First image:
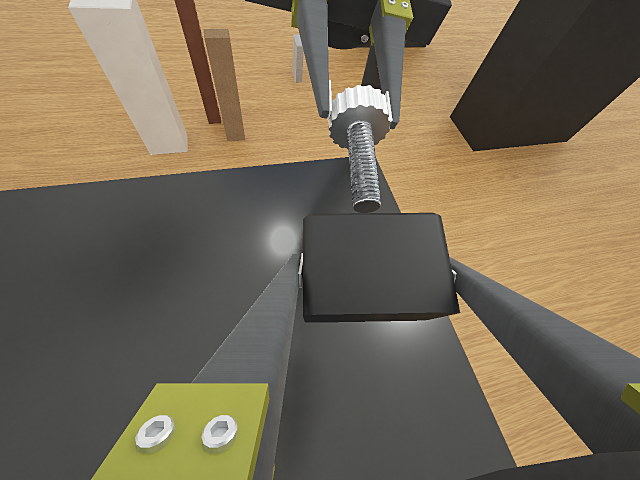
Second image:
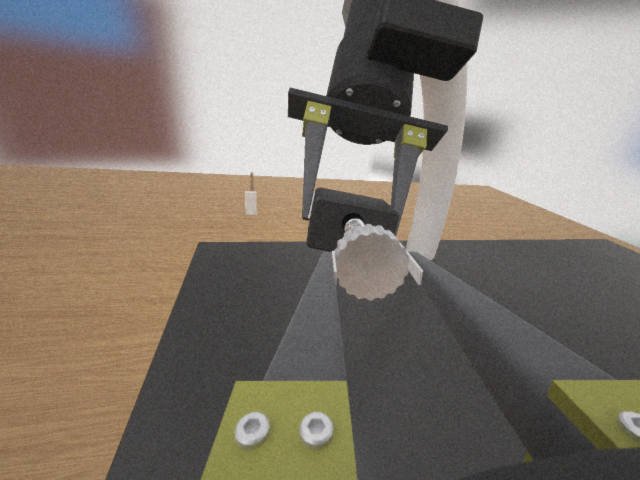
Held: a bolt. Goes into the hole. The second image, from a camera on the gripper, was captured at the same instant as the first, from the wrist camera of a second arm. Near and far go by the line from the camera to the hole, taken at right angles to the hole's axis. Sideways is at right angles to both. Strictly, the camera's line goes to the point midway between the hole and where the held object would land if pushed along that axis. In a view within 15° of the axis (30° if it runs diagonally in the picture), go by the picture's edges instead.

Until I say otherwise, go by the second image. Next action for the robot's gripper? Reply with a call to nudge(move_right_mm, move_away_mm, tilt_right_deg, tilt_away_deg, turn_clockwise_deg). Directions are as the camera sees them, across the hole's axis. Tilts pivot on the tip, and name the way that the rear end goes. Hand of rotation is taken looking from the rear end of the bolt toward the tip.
nudge(-0.1, -0.5, 0, 0, 0)

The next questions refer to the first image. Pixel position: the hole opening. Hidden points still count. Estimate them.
[369, 225]

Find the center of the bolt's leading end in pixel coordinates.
[366, 207]

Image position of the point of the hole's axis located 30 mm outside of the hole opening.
[363, 162]

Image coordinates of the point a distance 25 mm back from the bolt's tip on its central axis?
[362, 157]

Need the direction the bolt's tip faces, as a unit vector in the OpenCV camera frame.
[0.03, 0.93, -0.36]

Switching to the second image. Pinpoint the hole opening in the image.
[352, 223]

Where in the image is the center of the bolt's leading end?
[354, 228]

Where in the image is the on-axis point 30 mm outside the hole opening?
[359, 240]

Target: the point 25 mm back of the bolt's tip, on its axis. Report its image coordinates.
[361, 243]

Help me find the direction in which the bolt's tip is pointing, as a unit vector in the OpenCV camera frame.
[-0.01, -0.33, 0.94]

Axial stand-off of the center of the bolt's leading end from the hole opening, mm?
8 mm

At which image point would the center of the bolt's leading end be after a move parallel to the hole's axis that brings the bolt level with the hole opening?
[353, 224]

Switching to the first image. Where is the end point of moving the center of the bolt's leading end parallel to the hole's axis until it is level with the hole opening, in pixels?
[368, 225]
